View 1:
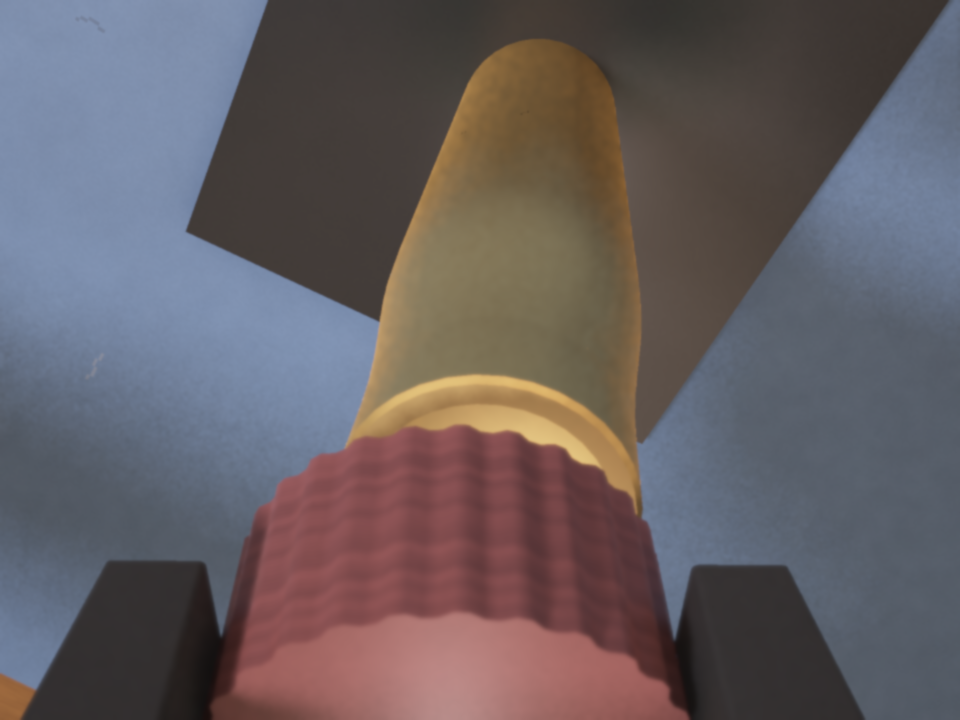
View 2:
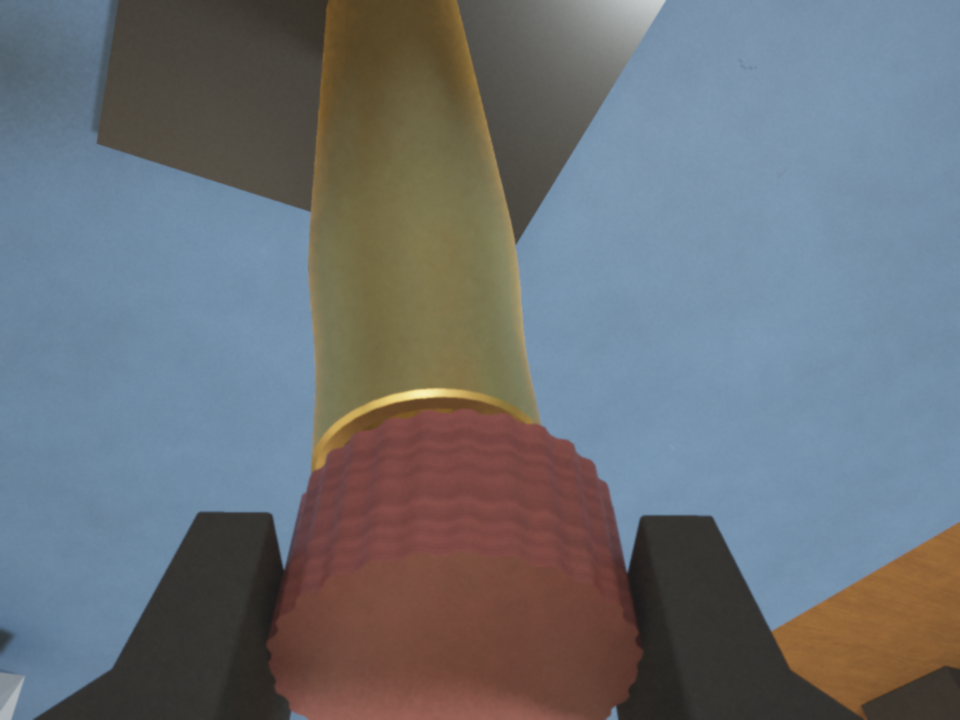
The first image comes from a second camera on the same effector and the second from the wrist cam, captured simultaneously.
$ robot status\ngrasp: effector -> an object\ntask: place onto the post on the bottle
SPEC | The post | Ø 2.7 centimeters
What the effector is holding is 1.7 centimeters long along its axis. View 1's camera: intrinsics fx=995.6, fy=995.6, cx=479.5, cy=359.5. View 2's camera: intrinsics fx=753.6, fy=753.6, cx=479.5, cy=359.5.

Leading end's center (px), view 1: [450, 581]
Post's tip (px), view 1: [486, 513]
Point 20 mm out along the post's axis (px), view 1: [463, 688]
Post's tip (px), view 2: [431, 472]
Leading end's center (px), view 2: [457, 527]
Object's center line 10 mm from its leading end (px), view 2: [456, 608]
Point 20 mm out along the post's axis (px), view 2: [445, 641]
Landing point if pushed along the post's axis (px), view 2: [450, 466]
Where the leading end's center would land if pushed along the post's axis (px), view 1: [460, 519]
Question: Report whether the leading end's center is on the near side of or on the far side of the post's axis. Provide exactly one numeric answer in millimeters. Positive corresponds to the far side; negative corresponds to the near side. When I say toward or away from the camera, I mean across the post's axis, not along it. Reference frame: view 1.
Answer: 1.1
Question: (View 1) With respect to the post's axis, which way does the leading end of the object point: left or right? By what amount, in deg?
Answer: 7 degrees left
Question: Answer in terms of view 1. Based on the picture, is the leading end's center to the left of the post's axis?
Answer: Yes
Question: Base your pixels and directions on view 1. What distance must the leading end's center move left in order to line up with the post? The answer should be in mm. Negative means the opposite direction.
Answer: -2.2
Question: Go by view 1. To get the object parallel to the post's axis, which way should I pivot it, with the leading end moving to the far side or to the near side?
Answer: Far side
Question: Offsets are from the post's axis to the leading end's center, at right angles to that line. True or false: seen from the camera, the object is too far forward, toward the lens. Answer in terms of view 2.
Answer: True
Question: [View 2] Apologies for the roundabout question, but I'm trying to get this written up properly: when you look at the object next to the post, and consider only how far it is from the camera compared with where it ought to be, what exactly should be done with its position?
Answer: Move it farther from the camera
